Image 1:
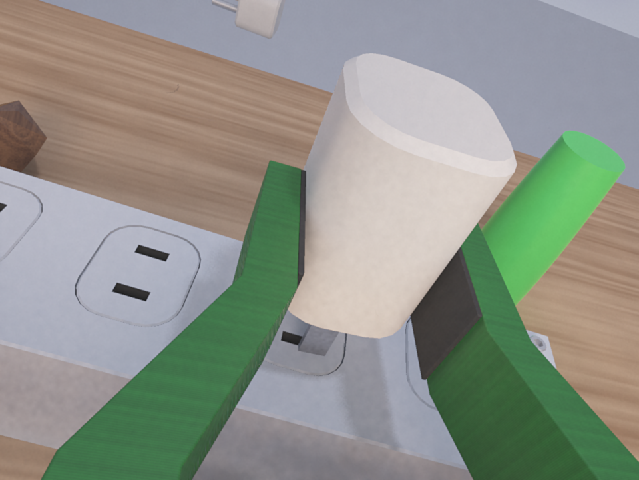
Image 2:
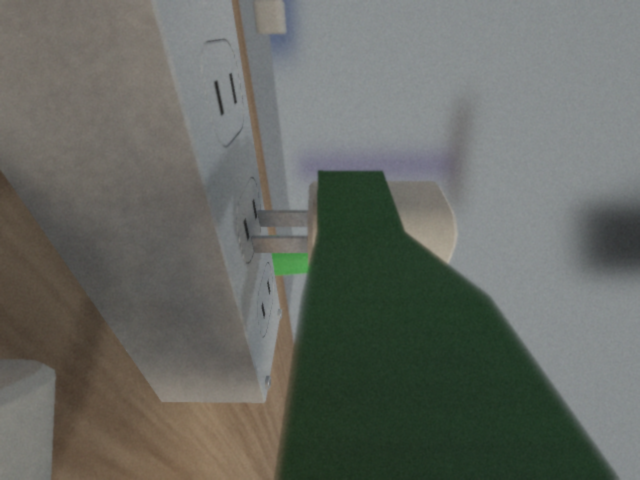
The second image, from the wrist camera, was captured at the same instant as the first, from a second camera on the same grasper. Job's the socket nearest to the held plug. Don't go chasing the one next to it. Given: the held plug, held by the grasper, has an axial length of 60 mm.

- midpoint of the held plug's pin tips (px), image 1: (310, 328)
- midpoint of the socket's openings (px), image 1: (301, 318)
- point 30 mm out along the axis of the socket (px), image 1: (342, 230)
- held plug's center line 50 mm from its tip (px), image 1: (405, 153)
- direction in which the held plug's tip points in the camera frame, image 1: [-0.33, 0.70, 0.64]
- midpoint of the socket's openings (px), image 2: (250, 218)
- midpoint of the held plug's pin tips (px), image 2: (255, 230)
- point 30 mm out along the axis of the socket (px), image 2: (340, 218)
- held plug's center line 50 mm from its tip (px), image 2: (407, 230)
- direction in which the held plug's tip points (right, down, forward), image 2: [-1.00, 0.00, -0.01]
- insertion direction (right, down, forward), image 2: [-1.00, 0.01, 0.03]
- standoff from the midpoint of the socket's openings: 2.1 mm
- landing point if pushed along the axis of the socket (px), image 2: (249, 230)
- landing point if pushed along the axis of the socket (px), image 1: (308, 333)
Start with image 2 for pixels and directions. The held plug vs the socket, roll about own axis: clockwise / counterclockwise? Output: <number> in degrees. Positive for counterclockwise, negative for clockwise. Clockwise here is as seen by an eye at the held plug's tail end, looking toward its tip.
7
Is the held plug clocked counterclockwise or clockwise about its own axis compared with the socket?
counterclockwise
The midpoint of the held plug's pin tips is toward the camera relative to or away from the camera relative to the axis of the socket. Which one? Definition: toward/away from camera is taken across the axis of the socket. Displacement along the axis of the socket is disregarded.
toward
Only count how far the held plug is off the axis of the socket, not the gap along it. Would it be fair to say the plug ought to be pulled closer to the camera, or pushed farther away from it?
pushed
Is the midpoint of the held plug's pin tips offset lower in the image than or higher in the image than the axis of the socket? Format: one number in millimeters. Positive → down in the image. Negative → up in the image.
3.9
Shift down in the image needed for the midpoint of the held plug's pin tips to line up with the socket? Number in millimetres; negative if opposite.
-3.9
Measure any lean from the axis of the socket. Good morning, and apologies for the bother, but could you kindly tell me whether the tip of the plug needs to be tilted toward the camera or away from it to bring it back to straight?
Away
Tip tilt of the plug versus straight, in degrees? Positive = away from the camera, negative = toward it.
-2°
